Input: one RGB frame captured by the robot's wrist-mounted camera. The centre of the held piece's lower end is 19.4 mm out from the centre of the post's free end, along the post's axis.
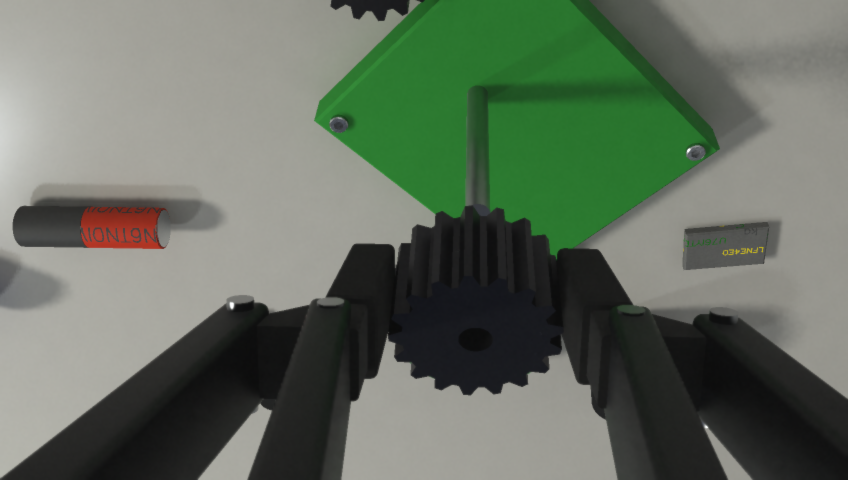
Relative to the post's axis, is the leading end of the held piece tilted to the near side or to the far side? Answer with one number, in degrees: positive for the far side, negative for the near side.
0
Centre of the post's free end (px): (477, 213)
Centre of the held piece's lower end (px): (475, 268)
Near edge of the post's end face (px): (477, 203)
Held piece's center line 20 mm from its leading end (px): (475, 334)
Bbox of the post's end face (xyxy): [465, 204, 490, 223]
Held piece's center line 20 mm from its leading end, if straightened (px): (475, 334)
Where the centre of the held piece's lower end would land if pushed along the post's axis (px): (475, 213)
